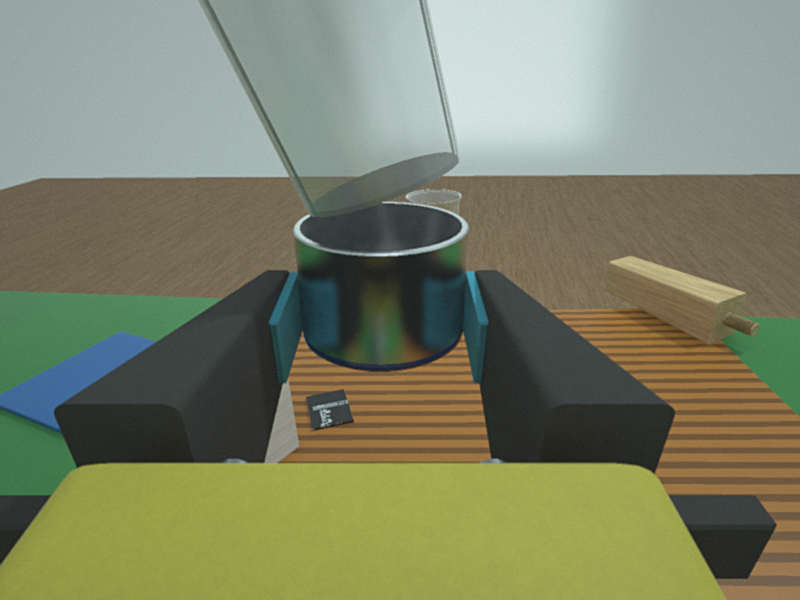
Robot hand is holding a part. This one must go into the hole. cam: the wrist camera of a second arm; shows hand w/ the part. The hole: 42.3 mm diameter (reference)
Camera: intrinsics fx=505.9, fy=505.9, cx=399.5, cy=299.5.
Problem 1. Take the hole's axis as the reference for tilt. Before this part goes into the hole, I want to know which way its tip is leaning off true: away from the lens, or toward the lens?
Toward the lens
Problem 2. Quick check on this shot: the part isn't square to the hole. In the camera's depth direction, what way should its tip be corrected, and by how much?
Away from the camera, 2°
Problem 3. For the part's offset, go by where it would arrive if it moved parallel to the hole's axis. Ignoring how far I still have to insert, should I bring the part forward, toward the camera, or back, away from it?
I should bring it back.
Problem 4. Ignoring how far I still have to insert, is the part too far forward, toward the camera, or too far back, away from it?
It's too far forward.
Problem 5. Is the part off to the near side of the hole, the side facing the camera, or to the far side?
near
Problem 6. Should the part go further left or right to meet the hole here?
left
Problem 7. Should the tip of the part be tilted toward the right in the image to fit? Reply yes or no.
no
